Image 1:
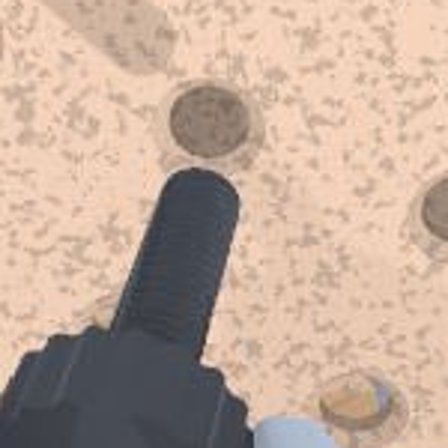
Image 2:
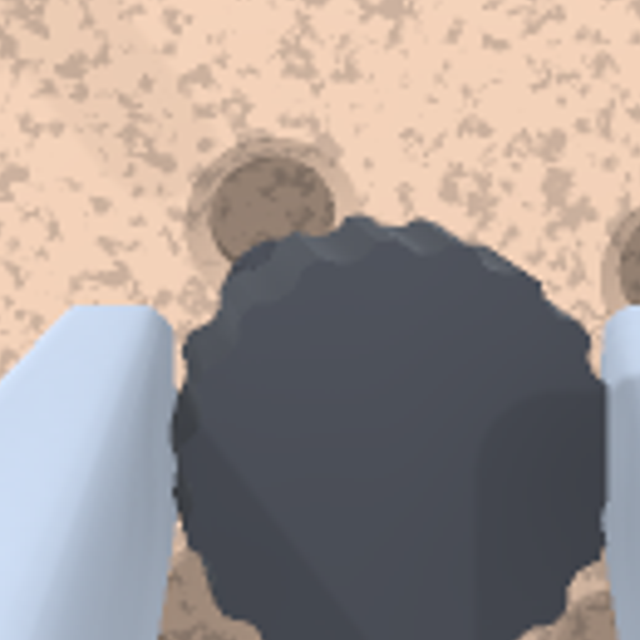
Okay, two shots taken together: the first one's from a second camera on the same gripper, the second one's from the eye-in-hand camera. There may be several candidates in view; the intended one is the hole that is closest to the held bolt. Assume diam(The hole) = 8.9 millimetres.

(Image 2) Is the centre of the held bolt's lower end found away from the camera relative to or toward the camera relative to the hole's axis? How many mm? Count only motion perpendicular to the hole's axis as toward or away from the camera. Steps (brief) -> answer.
Image 2: tip at (281, 300), hole at (273, 224)
Image 1: tip at (200, 200), hole at (208, 129)
Let g be the gap along the axis, d the offset away from image 2's camera, and s the offset to the right in image 2
s ≈ -0.1 mm
In image 2 it looks 4.6 mm out along the axis: 0.27 g + 0.96 d = 4.6
In image 1 it looks 6.8 mm out along the axis: 0.44 g - 0.9 d + 0.03 s = 6.8
Solving: g = 16.0 mm, d = 0.3 mm
So: Away, 0.3 mm
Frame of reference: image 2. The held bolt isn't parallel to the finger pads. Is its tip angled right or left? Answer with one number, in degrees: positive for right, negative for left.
-11
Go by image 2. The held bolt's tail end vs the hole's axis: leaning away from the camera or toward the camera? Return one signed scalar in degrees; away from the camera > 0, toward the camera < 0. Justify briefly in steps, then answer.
Tip at (281, 300)
30 mm back along its center line: (373, 423)
If it were straight, that would be at (306, 501)
The difference has a component of 64.4 px toward the camera
At about 20.93 px/mm, that's 64.4 / 20.93 = 3.1 mm
Its tail end leans asin(3.1 / 30) = 6° that way, so its tip points away from the camera
So: -6
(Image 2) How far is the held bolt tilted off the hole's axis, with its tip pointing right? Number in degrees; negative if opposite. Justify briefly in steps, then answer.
Tip at (281, 300)
30 mm back along its center line: (373, 423)
If it were straight, that would be at (306, 501)
The difference has a component of 76.1 px right
At about 21.84 px/mm, that's 76.1 / 21.84 = 3.5 mm
Its tail end leans asin(3.5 / 30) = 7° that way, so its tip points left
So: -7
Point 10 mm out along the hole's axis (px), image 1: (203, 172)
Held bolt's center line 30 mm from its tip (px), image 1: (128, 425)
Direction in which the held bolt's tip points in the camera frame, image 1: [0.24, -0.53, 0.81]
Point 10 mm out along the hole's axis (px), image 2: (278, 265)
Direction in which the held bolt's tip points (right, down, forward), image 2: [-0.20, 0.01, 0.98]
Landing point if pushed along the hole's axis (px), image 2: (272, 228)
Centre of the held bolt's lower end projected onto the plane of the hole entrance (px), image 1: (209, 126)
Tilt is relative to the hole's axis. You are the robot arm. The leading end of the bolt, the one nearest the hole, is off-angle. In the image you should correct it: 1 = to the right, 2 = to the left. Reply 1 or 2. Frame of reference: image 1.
2
